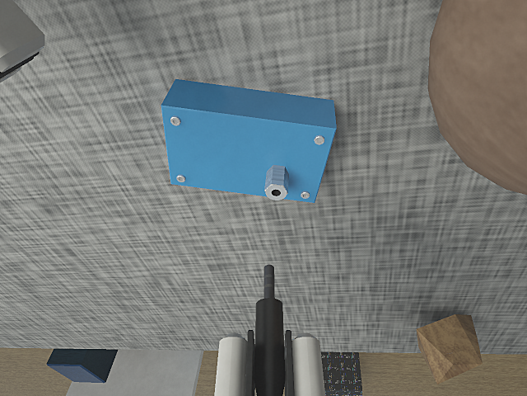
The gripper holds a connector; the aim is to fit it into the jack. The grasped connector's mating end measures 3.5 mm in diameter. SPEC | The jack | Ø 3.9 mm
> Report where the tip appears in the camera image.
x=269, y=266

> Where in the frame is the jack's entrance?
x=276, y=192

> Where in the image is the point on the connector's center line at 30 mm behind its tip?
x=269, y=357

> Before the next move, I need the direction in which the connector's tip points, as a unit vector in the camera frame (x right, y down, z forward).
[0.01, -0.71, 0.70]

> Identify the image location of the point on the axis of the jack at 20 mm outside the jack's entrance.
x=272, y=230

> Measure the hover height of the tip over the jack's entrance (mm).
36 mm

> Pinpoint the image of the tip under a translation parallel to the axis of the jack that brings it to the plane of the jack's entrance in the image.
x=275, y=192

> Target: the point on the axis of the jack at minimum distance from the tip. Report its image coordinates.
x=269, y=266

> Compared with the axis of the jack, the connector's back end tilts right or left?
Right

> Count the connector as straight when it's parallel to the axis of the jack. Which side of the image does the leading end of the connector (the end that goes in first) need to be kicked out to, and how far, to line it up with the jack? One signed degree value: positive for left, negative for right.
-5°

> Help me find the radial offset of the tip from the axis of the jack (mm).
0 mm

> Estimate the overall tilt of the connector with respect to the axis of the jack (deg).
5°
